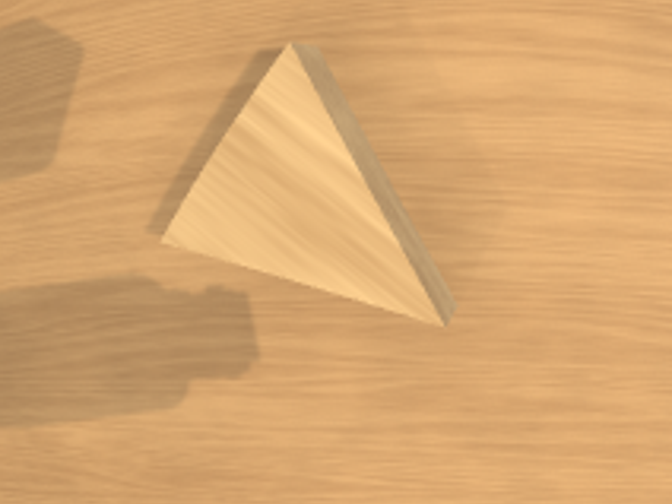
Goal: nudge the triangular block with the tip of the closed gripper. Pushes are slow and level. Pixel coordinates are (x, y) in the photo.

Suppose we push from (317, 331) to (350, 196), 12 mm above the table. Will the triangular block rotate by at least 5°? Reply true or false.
true
